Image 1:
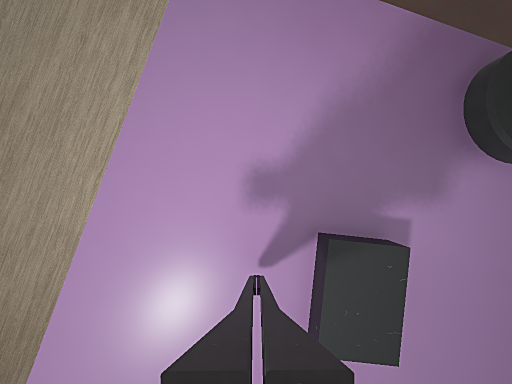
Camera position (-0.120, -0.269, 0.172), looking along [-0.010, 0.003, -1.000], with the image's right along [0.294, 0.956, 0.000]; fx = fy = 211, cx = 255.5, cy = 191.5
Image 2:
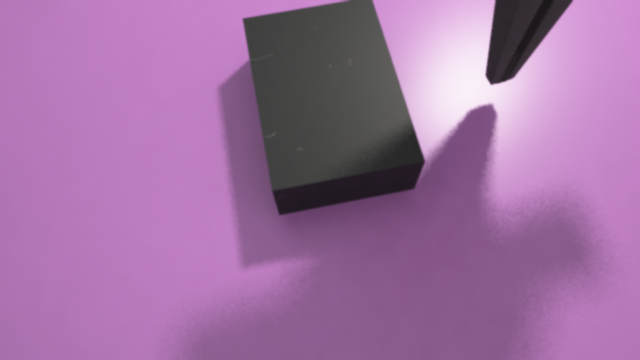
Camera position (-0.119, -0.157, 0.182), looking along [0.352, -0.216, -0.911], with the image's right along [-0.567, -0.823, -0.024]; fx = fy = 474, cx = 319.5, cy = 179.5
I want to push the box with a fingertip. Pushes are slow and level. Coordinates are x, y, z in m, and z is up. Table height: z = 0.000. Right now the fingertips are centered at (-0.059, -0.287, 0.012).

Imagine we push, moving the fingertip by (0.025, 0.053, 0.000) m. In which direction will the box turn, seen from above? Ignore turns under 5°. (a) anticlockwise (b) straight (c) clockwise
b

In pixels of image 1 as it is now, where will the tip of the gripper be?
(333, 289)

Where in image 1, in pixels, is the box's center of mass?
(355, 293)
